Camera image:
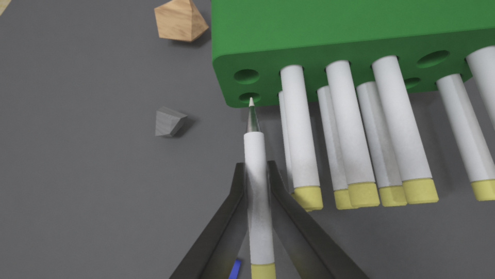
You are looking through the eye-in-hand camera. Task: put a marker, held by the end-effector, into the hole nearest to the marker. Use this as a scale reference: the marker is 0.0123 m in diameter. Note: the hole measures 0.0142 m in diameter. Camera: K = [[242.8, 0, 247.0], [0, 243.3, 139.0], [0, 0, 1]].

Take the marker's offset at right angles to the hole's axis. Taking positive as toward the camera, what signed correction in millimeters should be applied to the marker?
-5.4 mm
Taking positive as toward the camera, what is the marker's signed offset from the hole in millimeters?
+5.4 mm
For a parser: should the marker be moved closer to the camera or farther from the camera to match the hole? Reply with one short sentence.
It should be moved farther from the camera.
